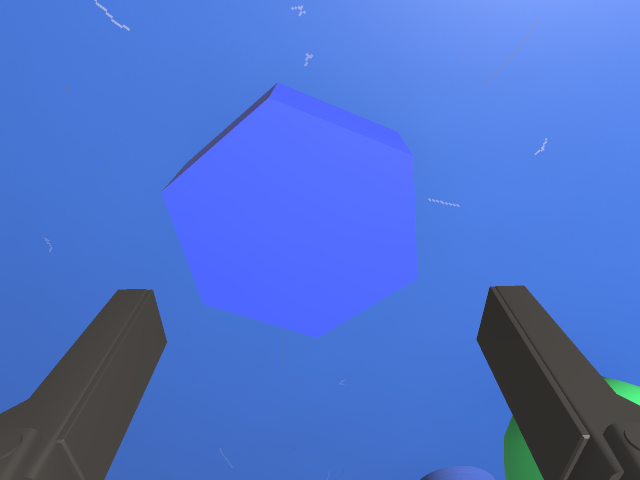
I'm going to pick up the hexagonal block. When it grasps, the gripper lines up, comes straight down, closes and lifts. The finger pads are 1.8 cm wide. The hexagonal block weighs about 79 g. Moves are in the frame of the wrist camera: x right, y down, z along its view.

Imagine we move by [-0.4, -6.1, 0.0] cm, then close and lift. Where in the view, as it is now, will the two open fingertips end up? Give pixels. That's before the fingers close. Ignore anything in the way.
[144, 82] and [465, 78]

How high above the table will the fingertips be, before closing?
1.0 cm

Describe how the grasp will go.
It slips out as the fingers close.
